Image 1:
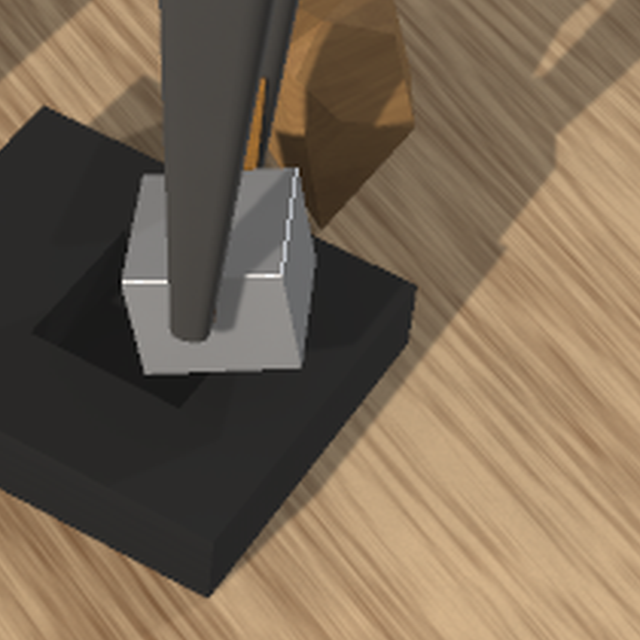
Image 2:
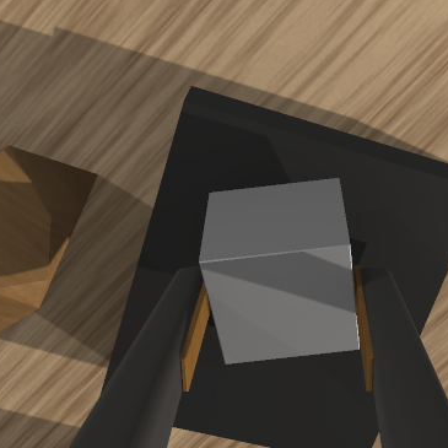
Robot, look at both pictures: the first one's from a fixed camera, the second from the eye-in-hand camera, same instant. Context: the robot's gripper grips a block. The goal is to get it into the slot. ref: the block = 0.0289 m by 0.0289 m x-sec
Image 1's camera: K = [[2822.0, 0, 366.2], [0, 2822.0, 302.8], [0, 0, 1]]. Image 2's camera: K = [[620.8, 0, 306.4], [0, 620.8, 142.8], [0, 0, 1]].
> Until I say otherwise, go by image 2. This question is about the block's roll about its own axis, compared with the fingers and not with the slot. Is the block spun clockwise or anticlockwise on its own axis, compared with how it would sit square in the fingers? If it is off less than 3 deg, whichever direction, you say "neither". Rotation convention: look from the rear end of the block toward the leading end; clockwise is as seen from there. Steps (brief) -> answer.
Across its leading end, its midline runs from (221, 242) to (344, 228)
Square in the fingers, that would run from (220, 237) to (344, 233)
So it's rolled about 6° anticlockwise
Answer: Anticlockwise
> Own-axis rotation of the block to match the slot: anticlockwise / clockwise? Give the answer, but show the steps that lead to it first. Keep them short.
Across its leading end, its midline runs from (221, 242) to (344, 228)
Matched to the slot, that would run from (222, 220) to (340, 249)
So it's rolled about 25° anticlockwise
Answer: Clockwise
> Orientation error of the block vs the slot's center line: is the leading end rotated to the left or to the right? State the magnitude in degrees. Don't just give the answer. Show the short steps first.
Leading end at (282, 235)
20 mm back along its center line: (283, 297)
If it were straight, that would be at (286, 277)
The difference has a component of 4.5 px to the left
At about 4.91 px/mm, that's 4.5 / 4.91 = 0.9 mm
Its rear end leans asin(0.9 / 20) = 3° that way, so its leading end points to the right
Answer: 3 deg right
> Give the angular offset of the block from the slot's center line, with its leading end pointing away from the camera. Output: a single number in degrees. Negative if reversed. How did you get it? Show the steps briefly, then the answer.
Leading end at (282, 235)
20 mm back along its center line: (283, 297)
If it were straight, that would be at (286, 277)
The difference has a component of 20.4 px further from the camera
At about 4.36 px/mm, that's 20.4 / 4.36 = 4.7 mm
Its rear end leans asin(4.7 / 20) = 14° that way, so its leading end points nearer to the camera
Answer: -14
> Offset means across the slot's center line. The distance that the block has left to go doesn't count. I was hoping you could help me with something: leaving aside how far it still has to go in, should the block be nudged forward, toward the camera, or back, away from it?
back
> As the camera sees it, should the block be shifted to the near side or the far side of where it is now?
the far side
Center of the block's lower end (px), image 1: (232, 316)
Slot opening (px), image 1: (152, 315)
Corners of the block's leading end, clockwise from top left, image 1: (165, 266), (315, 259), (301, 368), (145, 375)
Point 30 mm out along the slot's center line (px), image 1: (158, 203)
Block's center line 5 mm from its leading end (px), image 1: (227, 297)
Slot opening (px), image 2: (283, 283)
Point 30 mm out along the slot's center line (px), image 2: (289, 358)
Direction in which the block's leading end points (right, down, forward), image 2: [-0.05, -0.51, 0.86]
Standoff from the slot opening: 4.2 mm
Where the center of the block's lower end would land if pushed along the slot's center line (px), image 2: (281, 228)
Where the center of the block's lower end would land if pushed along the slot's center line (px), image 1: (230, 331)
